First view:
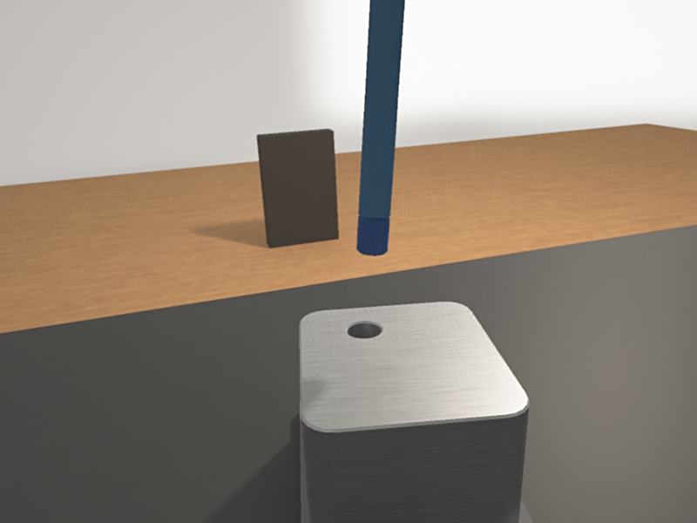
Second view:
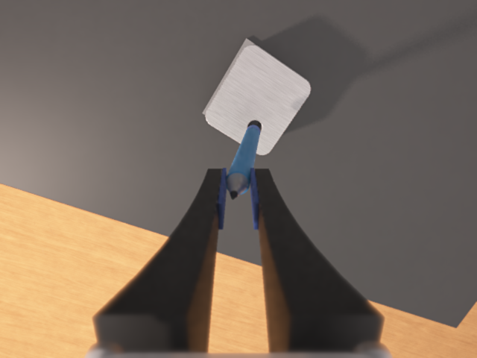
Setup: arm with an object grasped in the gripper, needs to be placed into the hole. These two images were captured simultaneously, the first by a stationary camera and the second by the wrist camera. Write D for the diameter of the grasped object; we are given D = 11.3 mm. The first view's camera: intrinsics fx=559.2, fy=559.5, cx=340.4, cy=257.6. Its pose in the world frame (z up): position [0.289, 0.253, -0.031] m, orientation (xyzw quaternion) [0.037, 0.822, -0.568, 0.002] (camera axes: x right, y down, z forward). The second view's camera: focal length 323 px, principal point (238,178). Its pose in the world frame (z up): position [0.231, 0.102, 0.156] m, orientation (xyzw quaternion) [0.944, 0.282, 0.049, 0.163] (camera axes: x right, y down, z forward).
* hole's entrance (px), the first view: (364,329)
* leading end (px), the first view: (371,252)
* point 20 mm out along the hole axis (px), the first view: (362,280)
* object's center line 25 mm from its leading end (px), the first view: (376,182)
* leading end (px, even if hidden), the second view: (253,131)
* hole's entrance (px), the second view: (254,127)
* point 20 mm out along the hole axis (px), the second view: (256,132)
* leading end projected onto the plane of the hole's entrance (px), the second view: (251,124)
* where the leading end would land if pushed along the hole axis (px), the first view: (374,329)
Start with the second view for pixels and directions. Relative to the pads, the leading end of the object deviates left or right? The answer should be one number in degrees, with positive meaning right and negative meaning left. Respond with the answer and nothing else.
6
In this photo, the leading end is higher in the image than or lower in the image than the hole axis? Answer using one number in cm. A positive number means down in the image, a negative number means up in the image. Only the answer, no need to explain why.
-0.2
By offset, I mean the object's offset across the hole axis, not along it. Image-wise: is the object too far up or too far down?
Too far up
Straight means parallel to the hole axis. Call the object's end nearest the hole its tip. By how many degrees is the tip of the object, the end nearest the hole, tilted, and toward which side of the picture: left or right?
6° to the right
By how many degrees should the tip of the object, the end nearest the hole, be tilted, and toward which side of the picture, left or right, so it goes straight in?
6° to the left
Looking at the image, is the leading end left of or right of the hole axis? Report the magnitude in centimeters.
0.3 cm left
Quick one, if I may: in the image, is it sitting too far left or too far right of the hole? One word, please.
left
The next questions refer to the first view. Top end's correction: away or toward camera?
toward
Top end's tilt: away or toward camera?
away
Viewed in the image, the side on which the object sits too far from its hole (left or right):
Right
